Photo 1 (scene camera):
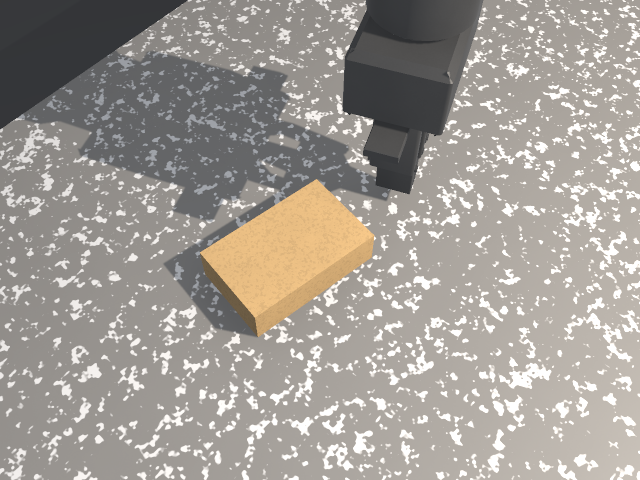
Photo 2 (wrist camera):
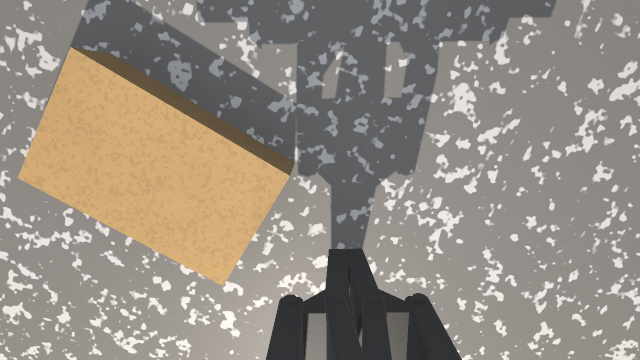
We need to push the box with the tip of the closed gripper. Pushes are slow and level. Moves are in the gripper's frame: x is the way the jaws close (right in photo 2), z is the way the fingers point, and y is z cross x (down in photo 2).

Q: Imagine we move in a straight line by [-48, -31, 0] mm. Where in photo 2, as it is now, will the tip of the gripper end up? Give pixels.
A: [235, 209]

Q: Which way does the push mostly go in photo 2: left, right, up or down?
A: left

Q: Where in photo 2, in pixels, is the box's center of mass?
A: [167, 169]

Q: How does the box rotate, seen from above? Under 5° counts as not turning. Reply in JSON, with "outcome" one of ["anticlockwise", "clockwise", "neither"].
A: {"outcome": "neither"}
